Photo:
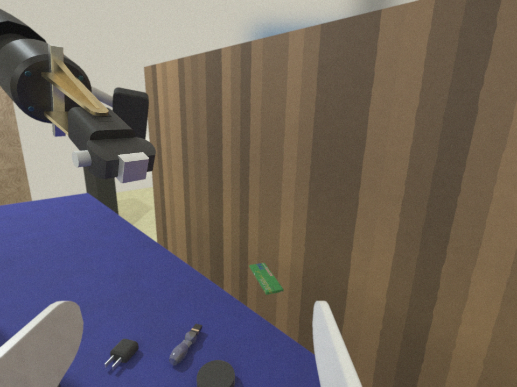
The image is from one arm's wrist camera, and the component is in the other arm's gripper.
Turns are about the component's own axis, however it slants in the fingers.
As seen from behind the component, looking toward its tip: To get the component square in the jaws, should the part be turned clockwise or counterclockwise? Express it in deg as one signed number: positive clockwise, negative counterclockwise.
0
